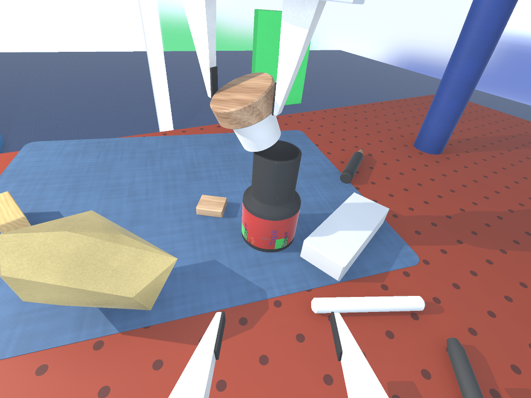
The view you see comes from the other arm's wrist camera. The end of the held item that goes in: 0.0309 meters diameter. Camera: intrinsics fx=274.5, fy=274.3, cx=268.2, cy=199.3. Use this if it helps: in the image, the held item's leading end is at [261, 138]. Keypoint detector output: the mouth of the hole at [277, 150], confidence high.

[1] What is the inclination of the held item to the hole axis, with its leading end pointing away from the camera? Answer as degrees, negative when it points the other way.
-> 12
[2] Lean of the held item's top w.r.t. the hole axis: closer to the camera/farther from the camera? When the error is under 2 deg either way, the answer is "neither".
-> closer
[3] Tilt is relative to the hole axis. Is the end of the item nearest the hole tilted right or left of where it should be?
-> right
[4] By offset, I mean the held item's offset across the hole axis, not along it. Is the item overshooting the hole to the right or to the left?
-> left
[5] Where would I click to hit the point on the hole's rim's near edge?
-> [277, 160]
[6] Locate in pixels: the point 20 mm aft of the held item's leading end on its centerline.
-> [251, 114]
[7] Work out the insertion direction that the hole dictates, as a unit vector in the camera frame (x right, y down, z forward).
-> [-0.09, 0.79, 0.61]
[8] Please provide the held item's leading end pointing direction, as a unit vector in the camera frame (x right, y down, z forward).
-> [0.33, 0.64, 0.70]
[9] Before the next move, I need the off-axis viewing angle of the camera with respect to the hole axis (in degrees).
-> 63
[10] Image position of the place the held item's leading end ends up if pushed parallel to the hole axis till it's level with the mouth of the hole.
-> [260, 148]
